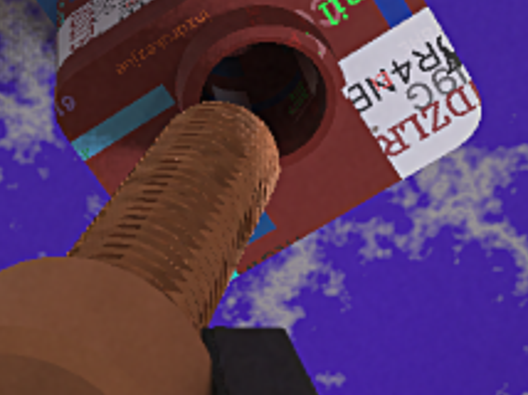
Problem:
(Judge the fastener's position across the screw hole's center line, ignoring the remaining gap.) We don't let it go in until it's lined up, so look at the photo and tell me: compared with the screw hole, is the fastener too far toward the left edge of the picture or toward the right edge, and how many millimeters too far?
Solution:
Toward the left edge, 9.5 mm
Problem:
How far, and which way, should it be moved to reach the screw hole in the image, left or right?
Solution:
9.5 mm right
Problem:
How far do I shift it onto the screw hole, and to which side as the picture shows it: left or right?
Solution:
9.5 mm to the right
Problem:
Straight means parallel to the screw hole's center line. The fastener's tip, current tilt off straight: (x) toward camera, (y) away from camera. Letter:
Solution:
y
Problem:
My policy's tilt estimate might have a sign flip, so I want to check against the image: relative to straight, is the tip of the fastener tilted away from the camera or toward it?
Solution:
The tip is tilted away from the camera.
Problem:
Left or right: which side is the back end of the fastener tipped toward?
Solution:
Left
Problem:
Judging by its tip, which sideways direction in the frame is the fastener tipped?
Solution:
Right
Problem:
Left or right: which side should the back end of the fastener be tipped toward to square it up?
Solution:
Right
